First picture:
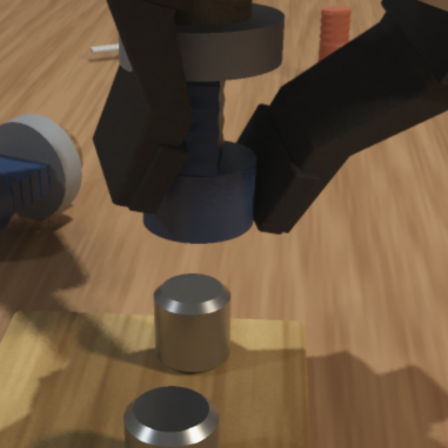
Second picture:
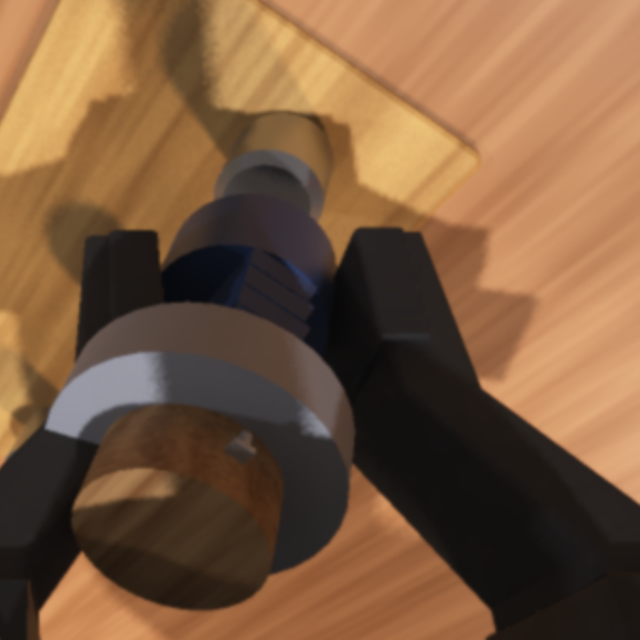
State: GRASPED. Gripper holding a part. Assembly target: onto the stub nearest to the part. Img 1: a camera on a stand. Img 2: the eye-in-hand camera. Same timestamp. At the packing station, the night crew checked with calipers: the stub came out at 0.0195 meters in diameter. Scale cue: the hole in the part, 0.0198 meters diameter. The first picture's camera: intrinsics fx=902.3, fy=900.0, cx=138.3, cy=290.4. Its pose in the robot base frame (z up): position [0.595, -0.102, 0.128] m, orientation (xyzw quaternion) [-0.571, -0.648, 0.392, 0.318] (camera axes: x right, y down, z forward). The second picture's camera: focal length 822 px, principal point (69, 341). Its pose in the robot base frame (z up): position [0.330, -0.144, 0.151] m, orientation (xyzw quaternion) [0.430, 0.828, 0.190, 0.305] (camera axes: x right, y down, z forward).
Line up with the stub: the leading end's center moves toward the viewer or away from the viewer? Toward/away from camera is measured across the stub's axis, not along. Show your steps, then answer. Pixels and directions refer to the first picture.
The first picture: leading end at (197, 221), stub at (192, 288)
The second picture: leading end at (251, 267), stub at (265, 205)
Let g be the gap along the axis, d the offset away from the first picture's camera, and s the offset to the right in the first picture
s ≈ 1.5 mm
In the first picture it looks 16.1 mm out along the axis: 0.87 g + 0.49 d = 16.1
In the second picture it looks 10.0 mm out along the axis: 0.47 g - 0.86 d + 0.2 s = 10.0
Solving: g = 19.0 mm, d = -0.9 mm
Answer: Away
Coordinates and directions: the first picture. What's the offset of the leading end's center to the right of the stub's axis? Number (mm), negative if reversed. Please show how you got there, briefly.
Leading end at (197, 221), stub at (192, 288)
Gap along the axis ≈ 18.9 mm
Pushed straight on, it lands at (198, 289)
Its miss has a component of 6.0 px to the right
Scale that way ≈ 4.0 px/mm
Offset = 6.0 / 4.0 = 1.5 mm
Answer: 1.5
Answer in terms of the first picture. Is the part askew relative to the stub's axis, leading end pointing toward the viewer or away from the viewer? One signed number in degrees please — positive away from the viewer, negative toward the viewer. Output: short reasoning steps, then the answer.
If it were straight, the part would be seen about 65° from end-on
It's seen about 66° from end-on
Its back end leans 66 - 65 = 1° away from the viewer, so its leading end points toward the viewer
Answer: -1
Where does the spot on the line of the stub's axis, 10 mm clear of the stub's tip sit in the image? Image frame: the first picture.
(191, 252)
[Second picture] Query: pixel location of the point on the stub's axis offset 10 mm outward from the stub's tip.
(255, 232)
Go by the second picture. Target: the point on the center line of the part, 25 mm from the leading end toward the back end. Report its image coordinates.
(223, 359)
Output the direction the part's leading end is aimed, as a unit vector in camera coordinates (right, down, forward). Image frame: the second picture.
[0.32, -0.57, 0.76]
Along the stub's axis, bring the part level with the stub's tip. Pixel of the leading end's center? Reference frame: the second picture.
(270, 213)
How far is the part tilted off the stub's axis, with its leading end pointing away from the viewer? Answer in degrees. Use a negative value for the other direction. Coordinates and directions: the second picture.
1
